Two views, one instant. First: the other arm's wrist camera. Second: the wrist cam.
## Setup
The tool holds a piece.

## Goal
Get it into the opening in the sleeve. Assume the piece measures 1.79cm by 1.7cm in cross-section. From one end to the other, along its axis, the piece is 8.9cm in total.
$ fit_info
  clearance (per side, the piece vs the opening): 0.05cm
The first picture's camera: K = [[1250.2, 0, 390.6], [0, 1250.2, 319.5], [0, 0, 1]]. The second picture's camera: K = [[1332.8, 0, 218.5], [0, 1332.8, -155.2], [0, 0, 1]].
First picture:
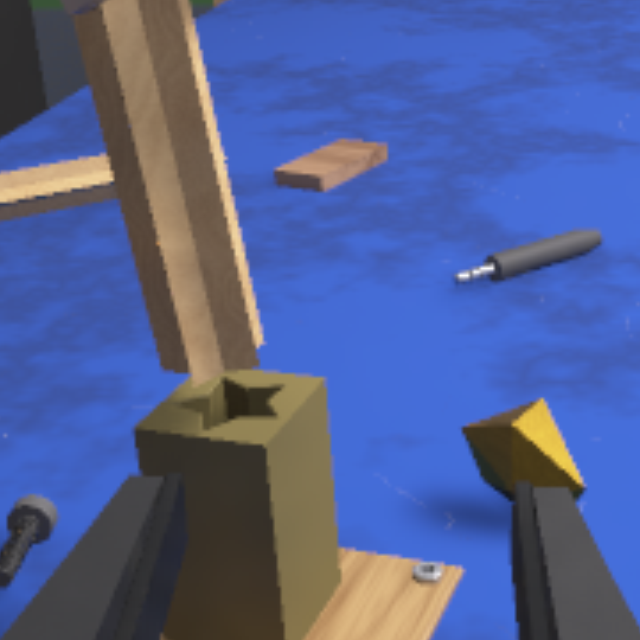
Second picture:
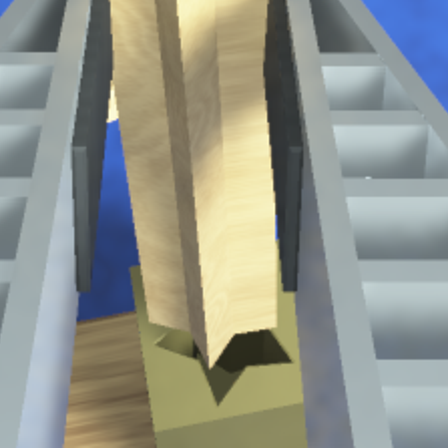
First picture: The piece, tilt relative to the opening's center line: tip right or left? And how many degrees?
Right, 6.1 deg
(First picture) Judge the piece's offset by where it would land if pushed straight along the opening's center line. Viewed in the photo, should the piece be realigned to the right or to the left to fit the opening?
Right
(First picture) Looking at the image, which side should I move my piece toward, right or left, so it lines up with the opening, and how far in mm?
Right, 1.7 mm
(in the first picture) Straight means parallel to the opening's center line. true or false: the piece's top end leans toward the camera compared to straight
false
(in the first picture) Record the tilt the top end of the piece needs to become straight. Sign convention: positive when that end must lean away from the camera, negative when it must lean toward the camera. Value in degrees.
-2.9°
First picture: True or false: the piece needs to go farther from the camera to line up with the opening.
True
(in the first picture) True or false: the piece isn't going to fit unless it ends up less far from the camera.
False
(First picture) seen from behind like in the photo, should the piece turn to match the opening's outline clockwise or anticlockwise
clockwise
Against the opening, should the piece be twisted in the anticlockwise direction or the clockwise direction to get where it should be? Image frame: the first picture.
clockwise
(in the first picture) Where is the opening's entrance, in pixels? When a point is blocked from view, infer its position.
[232, 401]
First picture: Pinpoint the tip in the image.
[217, 362]
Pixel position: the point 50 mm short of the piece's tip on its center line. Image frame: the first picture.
[147, 64]
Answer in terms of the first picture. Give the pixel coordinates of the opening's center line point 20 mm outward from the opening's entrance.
[220, 293]
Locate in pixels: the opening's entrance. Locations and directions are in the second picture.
[226, 330]
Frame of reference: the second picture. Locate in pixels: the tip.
[213, 304]
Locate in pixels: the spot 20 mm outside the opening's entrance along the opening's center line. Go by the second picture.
[226, 278]
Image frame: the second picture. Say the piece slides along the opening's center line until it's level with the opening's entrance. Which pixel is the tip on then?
[214, 324]
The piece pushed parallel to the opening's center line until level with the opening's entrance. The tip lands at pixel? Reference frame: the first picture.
[222, 405]
